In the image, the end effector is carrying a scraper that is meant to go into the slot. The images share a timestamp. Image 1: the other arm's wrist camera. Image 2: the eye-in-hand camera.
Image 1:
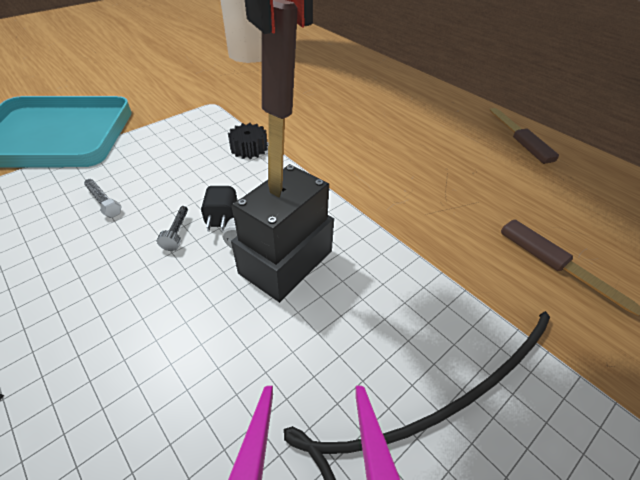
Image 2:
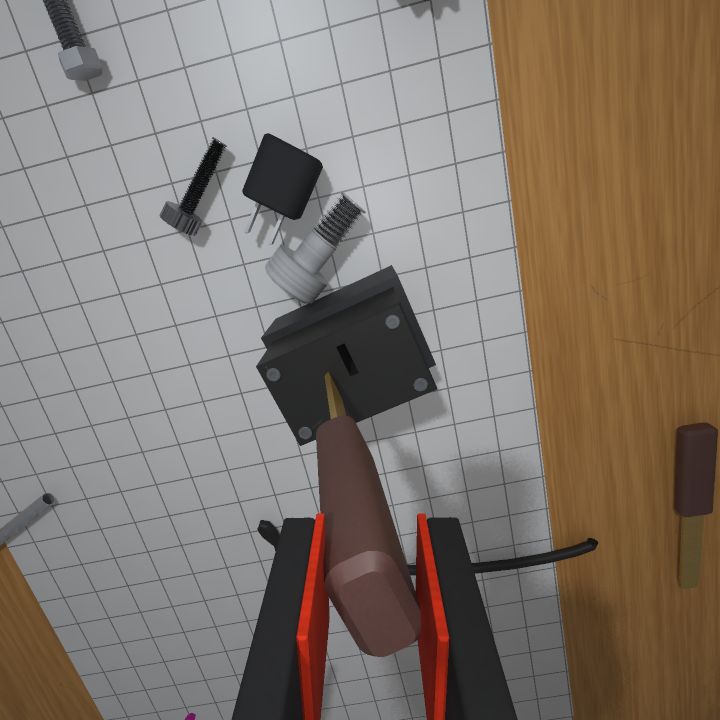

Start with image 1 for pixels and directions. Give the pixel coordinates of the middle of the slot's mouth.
[277, 186]

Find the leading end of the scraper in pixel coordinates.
[274, 195]

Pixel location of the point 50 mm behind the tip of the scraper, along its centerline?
[276, 128]

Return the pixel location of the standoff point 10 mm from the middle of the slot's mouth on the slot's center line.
[277, 175]

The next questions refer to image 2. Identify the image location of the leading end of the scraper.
[332, 382]

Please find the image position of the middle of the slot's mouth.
[347, 360]

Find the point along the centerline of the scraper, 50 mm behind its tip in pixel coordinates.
[342, 432]

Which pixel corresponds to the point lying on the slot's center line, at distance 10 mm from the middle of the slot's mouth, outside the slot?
[346, 368]

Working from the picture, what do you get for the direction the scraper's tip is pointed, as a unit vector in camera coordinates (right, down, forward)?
[-0.10, -0.25, 0.96]

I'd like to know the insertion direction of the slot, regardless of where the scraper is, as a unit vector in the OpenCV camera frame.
[0.01, -0.31, 0.95]

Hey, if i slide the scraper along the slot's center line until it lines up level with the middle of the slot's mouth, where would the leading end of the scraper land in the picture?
[332, 381]

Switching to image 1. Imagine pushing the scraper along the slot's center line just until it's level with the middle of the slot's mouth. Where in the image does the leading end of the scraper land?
[275, 196]

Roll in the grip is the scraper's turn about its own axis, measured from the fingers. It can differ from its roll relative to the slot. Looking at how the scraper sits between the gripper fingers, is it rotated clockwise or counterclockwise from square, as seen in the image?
Counterclockwise

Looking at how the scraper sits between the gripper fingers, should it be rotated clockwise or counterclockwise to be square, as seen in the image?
Clockwise

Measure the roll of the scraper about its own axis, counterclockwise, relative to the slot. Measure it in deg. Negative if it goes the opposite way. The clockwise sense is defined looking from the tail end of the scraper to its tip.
0

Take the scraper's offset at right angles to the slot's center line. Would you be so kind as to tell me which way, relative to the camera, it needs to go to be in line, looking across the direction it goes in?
Away from the camera

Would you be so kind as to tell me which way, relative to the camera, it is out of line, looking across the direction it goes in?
Toward the camera

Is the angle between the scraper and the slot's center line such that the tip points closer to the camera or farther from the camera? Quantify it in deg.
Closer, 6°

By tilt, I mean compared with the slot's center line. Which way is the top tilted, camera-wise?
Away from the camera.

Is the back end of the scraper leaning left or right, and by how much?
Right, 5°

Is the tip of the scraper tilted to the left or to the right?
The tip is tilted to the left.

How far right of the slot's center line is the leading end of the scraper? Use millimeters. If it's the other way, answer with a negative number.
-3

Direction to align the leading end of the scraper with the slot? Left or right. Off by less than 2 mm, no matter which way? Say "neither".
Right

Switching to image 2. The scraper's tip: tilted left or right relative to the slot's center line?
Left

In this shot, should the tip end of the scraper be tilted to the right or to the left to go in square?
It should be tilted to the right.

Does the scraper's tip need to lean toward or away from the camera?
It needs to lean toward the camera.

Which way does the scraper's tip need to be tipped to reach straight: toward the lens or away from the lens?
Toward the lens, by 4°.

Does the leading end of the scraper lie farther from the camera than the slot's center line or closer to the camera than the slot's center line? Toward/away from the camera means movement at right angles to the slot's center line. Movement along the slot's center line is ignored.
Farther

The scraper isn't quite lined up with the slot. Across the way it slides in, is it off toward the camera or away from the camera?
away
